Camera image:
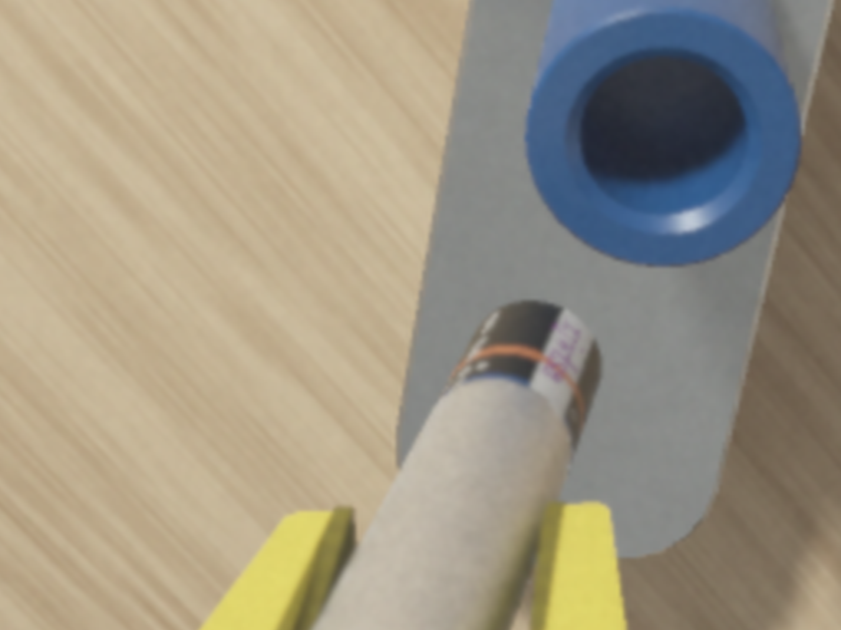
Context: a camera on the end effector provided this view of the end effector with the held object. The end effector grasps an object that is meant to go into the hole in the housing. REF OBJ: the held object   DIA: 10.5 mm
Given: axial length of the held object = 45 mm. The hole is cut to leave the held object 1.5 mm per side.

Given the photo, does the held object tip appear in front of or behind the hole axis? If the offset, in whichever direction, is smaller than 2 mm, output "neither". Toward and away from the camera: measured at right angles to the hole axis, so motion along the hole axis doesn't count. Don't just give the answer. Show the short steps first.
Tip at [536, 360], hole at [663, 141]
Gap along the axis ≈ 6.8 mm
Pushed straight in, it lands at [542, 321]
Its miss has a component of 188.9 px away from the viewer
Scale that way ≈ 11.54 px/mm
Offset = 188.9 / 11.54 = 16.4 mm
Final answer: behind
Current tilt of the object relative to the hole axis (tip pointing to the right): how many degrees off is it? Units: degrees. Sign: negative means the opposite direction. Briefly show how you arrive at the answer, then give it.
Tip at [536, 360]
30 mm back along its center line: [437, 581]
If it were straight, that would be at [502, 588]
The difference has a component of 65.5 px to the left
At about 16.46 px/mm, that's 65.5 / 16.46 = 4.0 mm
Its back end leans asin(4.0 / 30) = 8° that way, so its tip points to the right
Final answer: 8
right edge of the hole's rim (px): [748, 148]
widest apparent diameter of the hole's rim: 170 px
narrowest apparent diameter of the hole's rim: 159 px
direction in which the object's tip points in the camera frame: [0.13, -0.28, 0.95]
